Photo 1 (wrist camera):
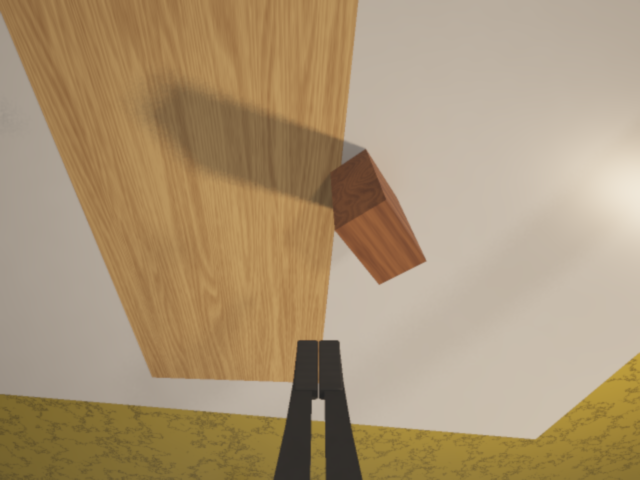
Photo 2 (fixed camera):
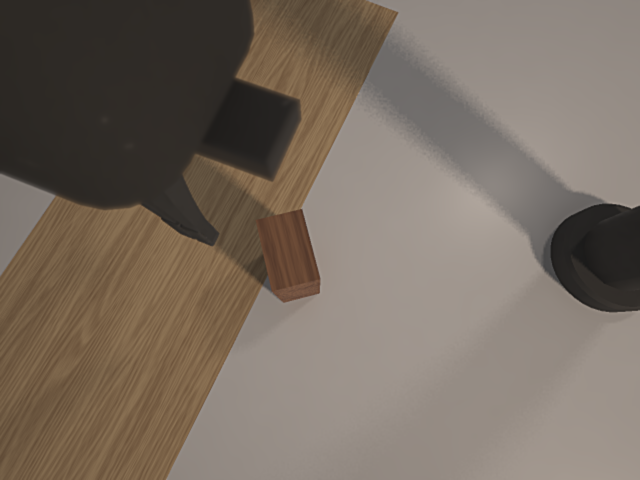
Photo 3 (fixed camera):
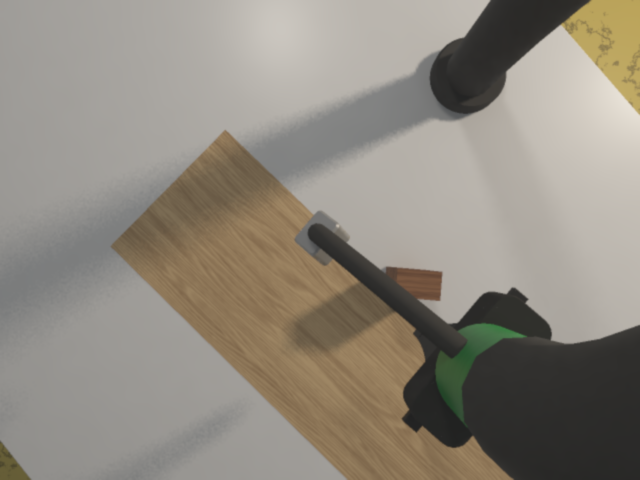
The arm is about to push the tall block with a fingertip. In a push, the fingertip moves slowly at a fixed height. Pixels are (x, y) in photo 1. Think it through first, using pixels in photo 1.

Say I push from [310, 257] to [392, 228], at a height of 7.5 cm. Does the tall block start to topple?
Center of mass: [371, 210]
The push is 7.5 cm up, and the edge of the base is 1.8 cm past the center of mass.
Tipping takes table friction over about 0.2, and most tables have more.
Answer: Yes.
